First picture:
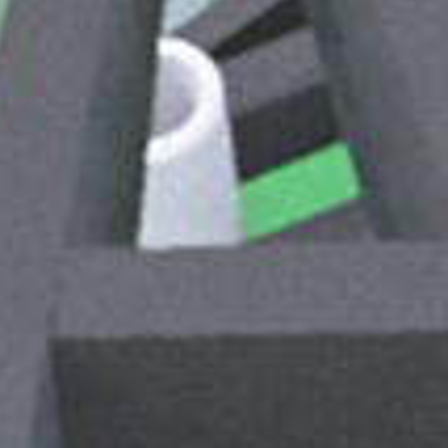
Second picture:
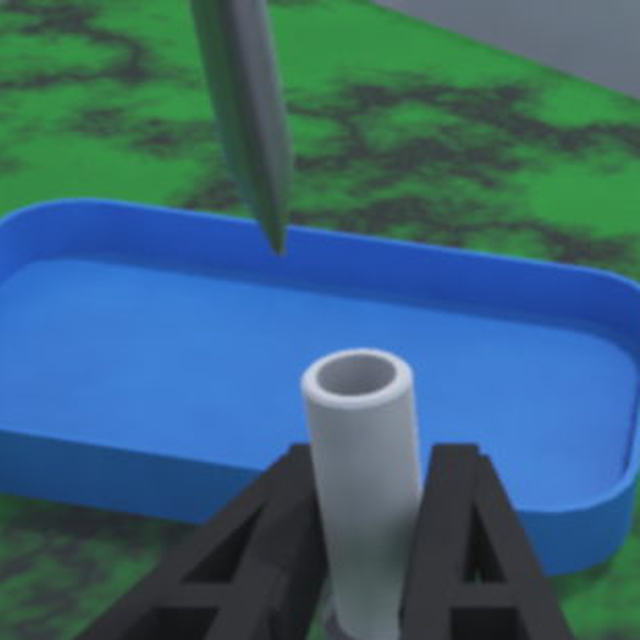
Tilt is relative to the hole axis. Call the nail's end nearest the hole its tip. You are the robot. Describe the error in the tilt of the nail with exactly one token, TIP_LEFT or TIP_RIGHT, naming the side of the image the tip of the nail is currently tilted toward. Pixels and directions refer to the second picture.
TIP_RIGHT
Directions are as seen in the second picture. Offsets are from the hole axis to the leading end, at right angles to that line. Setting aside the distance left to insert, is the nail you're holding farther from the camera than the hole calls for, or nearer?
Farther
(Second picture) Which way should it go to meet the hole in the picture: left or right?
Right
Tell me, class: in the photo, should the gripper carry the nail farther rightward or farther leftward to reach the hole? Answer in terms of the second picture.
It should carry it farther rightward.
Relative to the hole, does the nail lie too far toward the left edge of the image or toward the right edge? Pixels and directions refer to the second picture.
It lies too far toward the left edge.
